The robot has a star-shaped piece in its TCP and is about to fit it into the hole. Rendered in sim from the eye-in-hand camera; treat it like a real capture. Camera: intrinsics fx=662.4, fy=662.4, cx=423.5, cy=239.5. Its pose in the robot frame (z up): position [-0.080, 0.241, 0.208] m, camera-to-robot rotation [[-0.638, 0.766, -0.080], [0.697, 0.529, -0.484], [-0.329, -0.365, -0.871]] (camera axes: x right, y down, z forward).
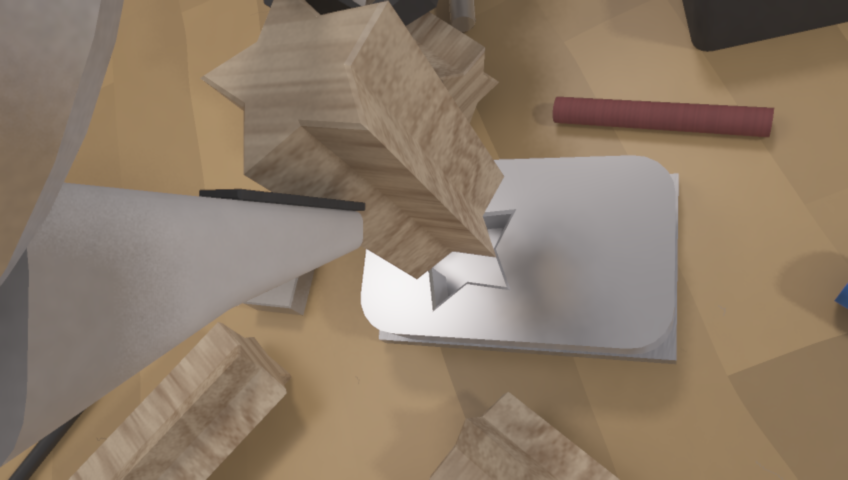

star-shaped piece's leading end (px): (446, 216)
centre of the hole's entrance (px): (458, 248)
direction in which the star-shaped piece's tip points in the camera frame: [0.34, 0.27, 0.90]
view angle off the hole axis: 22 degrees
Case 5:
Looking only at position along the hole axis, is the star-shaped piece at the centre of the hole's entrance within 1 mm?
no
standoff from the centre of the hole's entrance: 35.0 mm
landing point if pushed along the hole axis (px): (482, 248)
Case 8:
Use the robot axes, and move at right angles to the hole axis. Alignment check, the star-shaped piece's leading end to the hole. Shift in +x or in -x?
+x
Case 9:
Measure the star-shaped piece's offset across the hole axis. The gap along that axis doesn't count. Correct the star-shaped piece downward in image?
No
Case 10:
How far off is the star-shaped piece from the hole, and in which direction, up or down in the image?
0.9 mm down
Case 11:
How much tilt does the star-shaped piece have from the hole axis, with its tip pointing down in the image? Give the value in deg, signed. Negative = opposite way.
2
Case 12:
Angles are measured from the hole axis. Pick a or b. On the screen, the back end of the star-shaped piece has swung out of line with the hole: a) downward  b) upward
b
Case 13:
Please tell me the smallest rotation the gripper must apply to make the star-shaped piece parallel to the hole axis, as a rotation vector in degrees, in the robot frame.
[-1, 1, 0]
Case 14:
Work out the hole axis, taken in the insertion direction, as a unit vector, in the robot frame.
[-0.10, -0.07, -0.99]
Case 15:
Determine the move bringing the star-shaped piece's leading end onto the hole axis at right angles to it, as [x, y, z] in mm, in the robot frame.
[4.1, -6.3, 0.0]
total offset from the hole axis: 7.5 mm
